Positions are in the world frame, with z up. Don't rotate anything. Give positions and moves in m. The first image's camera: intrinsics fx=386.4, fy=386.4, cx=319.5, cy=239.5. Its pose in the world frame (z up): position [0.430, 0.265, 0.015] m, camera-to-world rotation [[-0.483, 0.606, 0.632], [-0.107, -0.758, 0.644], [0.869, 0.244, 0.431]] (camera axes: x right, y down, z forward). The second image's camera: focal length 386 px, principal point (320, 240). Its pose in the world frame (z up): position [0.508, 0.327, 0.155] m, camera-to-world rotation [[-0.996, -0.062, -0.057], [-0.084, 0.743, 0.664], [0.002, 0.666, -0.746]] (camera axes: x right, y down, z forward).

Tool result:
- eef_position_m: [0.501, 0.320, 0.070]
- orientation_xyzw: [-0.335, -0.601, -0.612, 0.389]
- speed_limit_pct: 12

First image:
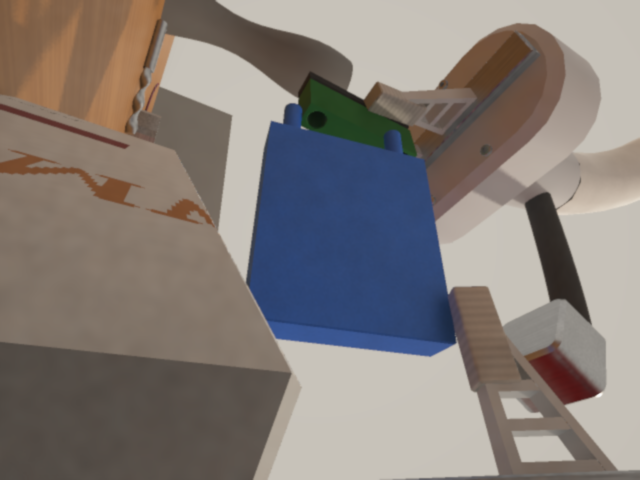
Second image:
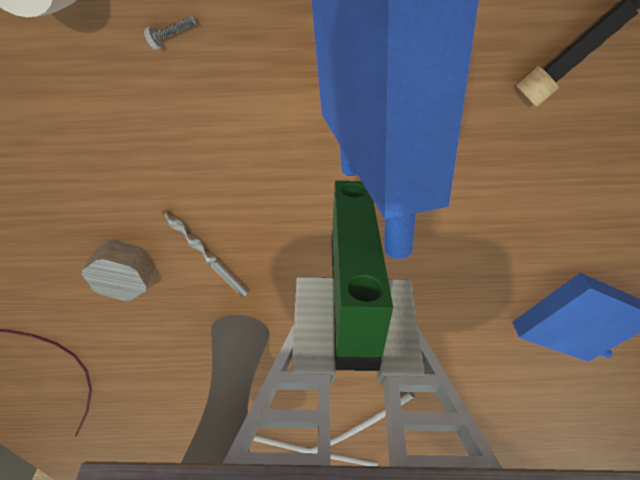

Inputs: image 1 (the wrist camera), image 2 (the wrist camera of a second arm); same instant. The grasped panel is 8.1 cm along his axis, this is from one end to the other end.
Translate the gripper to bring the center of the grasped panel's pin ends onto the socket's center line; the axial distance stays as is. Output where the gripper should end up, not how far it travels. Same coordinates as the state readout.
[0.505, 0.320, 0.080]
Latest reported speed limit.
12%
